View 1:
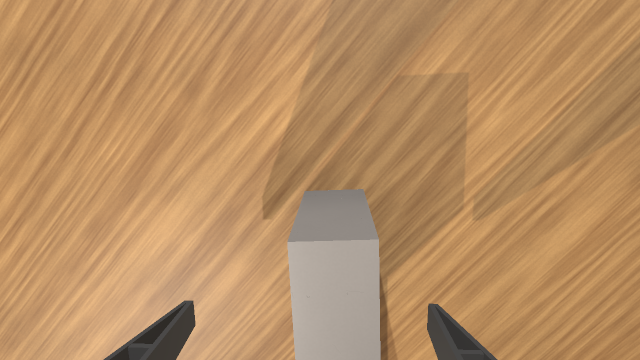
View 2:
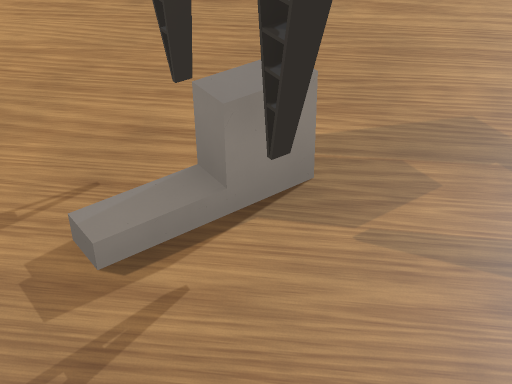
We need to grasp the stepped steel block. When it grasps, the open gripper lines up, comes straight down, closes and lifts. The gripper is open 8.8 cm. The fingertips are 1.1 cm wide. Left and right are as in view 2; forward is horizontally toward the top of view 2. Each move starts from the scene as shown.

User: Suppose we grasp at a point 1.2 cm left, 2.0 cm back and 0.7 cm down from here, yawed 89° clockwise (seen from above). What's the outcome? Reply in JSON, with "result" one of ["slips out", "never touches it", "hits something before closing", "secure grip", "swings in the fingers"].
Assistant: {"result": "hits something before closing"}

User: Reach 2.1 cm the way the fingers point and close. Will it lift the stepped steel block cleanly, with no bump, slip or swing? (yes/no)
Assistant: yes

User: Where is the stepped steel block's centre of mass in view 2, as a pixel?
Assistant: (231, 151)

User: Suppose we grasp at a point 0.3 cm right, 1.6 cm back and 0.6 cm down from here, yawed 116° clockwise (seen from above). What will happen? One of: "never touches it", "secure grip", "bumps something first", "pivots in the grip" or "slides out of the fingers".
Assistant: slides out of the fingers

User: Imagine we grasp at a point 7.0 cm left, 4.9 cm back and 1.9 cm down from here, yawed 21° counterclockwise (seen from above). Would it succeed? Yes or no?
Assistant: No

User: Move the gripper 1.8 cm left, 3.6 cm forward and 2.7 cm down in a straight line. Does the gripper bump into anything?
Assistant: Yes.
